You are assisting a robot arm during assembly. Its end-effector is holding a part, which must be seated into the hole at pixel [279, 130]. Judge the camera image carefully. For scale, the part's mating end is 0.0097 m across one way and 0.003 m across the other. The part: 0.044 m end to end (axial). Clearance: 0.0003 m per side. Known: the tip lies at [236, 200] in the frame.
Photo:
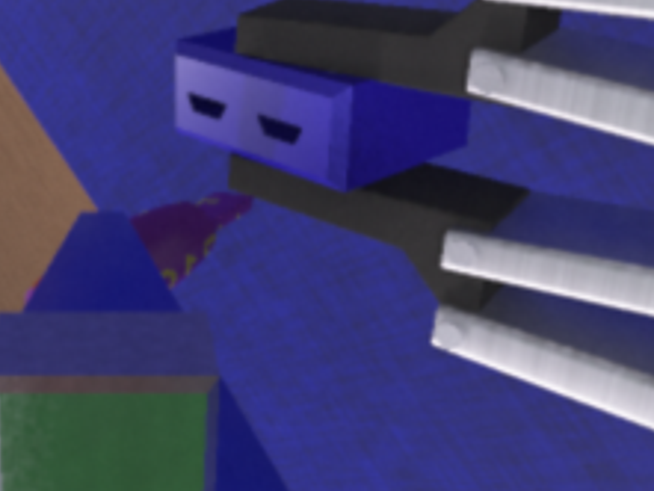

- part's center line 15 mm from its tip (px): [176, 237]
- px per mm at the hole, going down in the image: 5.9
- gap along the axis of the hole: 4 mm
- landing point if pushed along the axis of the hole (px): [254, 194]
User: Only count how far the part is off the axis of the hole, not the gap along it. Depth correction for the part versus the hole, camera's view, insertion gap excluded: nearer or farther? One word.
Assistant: nearer
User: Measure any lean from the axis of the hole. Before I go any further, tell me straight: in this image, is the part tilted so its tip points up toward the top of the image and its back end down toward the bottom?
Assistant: Yes
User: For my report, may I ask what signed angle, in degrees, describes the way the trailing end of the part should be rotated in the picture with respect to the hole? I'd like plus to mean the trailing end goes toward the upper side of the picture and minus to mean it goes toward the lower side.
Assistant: +9°
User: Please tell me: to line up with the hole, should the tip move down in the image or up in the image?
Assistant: up
